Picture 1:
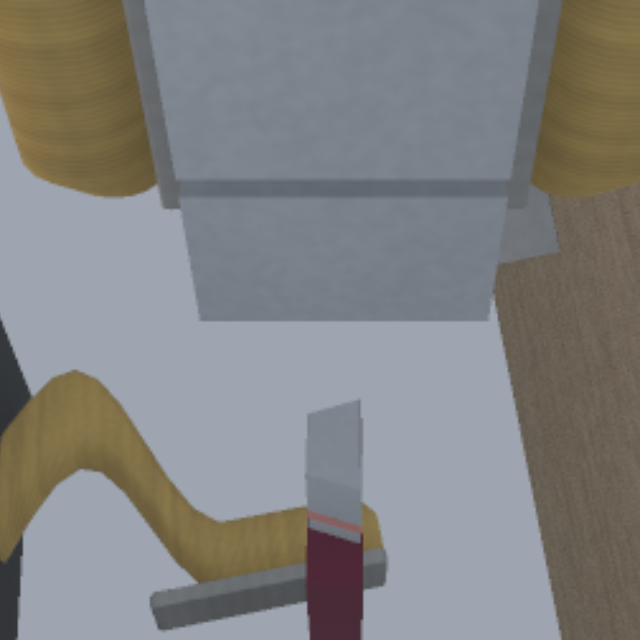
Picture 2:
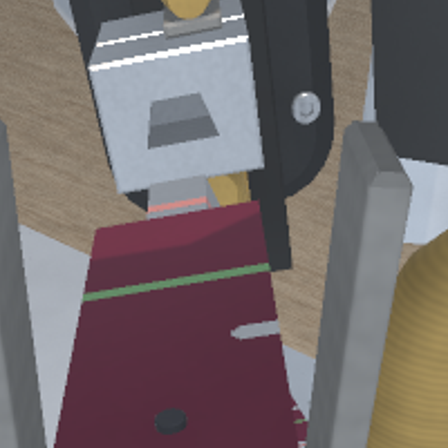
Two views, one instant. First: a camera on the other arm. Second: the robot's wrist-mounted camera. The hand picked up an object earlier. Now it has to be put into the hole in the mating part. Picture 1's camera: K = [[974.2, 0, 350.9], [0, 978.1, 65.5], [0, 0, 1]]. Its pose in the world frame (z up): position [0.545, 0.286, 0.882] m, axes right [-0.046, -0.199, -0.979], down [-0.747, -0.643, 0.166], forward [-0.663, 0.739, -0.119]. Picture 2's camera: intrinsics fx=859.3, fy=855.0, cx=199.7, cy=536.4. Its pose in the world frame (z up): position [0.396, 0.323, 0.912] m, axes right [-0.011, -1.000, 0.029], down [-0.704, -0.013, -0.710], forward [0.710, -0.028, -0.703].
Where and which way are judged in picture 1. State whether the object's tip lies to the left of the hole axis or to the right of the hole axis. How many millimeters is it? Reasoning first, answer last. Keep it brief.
Tip at (333, 442), hole at (345, 189)
Gap along the axis ≈ 27.9 mm
Pushed straight in, it lands at (327, 196)
Its miss has a component of 17.3 px to the left
Scale that way ≈ 17.42 px/mm
Offset = 17.3 / 17.42 = 1.0 mm
Answer: 1.0 mm left

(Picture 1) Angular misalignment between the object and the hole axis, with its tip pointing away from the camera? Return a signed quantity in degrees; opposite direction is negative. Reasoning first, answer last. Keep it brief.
Tip at (333, 442)
30 mm back along its center line: (338, 599)
If it were straight, that would be at (337, 599)
The difference has a component of 0.1 px further from the camera
At about 11.14 px/mm, that's 0.1 / 11.14 = 0.0 mm
Its tail end leans asin(0.0 / 30) = 0° that way
Answer: 0

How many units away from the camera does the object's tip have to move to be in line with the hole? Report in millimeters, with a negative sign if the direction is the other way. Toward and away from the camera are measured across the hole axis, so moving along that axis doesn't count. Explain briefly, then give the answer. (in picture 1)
Picture 1: tip at (333, 442), hole at (345, 189)
Picture 2: tip at (181, 200), hole at (179, 120)
Let g be the gap along the axis, d the offset away from picture 1's camera, and s the offset to the right in picture 1
s ≈ -1.0 mm
In picture 1 it looks 19.0 mm out along the axis: 0.67 g - 0.75 d - 0.01 s = 19.0
In picture 2 it looks 0.3 mm across the axis (right is positive): -0.98 d + 0.18 s = 0.3
Solving: g = 27.8 mm, d = -0.5 mm
Answer: 0.5

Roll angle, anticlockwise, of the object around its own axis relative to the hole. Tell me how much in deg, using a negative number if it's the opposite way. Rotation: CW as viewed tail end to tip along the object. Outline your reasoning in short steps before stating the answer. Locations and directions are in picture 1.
Across its tip, its midline runs from (306, 442) to (361, 442)
Matched to the hole, that would run from (306, 442) to (361, 442)
So it's rolled about 0°
Answer: 0

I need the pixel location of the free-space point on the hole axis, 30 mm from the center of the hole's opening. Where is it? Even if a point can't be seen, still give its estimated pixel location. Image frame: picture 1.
(346, 449)

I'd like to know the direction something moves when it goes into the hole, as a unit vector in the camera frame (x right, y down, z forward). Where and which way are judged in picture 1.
[0.00, -0.75, -0.66]

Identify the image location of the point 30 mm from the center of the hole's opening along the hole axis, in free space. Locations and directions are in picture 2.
(177, 221)

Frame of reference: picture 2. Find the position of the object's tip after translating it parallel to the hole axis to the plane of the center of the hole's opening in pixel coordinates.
(182, 110)

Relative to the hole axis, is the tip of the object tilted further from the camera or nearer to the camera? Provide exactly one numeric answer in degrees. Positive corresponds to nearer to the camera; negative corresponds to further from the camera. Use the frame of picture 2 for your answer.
0

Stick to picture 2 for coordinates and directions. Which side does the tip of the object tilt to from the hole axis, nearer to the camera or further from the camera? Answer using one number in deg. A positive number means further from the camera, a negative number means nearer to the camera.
0
